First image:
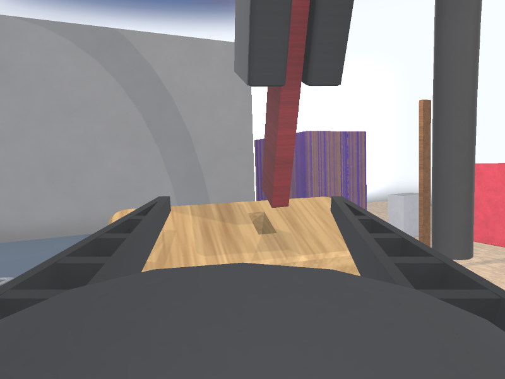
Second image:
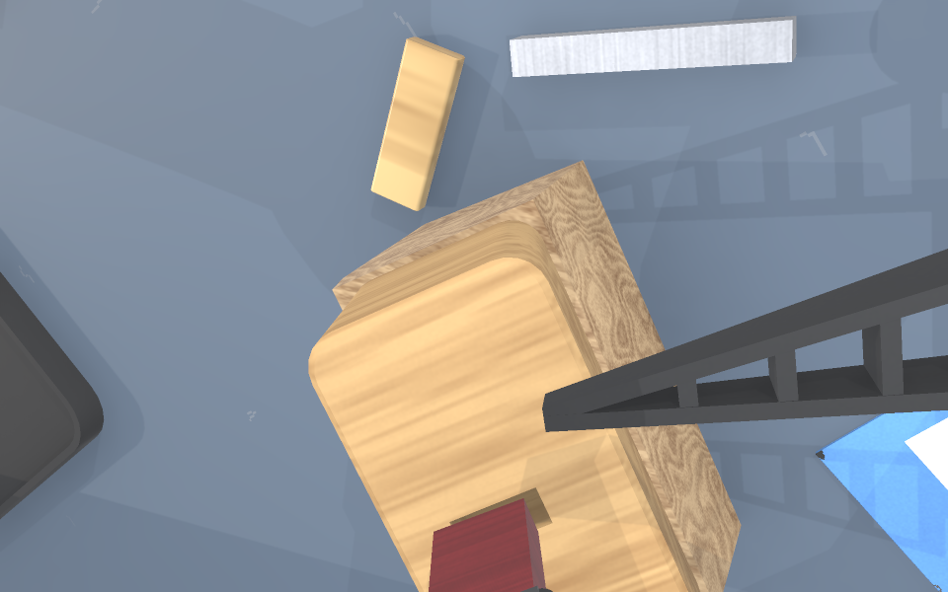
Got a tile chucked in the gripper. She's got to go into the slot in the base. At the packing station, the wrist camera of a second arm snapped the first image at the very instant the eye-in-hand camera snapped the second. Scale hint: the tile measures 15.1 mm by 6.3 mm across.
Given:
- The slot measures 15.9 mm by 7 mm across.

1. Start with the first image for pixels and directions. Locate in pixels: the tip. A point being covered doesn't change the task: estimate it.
(274, 197)

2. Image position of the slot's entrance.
(261, 222)

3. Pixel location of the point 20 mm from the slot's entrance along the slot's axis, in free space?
(266, 174)

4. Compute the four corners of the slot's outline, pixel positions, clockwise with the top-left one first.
(247, 213), (264, 211), (276, 232), (258, 234)

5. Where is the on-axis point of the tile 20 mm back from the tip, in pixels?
(278, 147)

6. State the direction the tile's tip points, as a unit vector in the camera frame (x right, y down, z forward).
[-0.04, 0.88, 0.48]

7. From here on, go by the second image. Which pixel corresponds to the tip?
(485, 531)

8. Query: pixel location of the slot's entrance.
(500, 522)

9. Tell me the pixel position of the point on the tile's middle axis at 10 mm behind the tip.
(486, 564)

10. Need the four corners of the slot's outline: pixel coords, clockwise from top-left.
(449, 522), (535, 487), (552, 523), (466, 556)

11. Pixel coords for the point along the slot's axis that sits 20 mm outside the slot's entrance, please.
(497, 584)

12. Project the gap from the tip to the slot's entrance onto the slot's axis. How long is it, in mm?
10.5 mm

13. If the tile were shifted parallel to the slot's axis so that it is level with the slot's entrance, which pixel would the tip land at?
(488, 501)

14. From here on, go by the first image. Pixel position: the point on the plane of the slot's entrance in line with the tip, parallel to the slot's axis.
(271, 221)

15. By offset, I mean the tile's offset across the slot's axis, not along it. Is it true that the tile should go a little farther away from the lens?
No

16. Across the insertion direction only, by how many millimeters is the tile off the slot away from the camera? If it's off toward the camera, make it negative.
+1.9 mm

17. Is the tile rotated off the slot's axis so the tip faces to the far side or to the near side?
Far side

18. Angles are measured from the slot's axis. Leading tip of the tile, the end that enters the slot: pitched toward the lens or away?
Away

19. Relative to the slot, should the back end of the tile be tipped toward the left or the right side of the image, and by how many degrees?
Toward the right side, 2 degrees

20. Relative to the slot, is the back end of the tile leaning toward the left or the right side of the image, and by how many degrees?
Toward the left side, 2 degrees

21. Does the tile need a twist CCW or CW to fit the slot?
It needs a 3° twist CCW.

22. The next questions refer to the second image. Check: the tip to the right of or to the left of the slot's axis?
Left

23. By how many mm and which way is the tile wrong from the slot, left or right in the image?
2.3 mm left
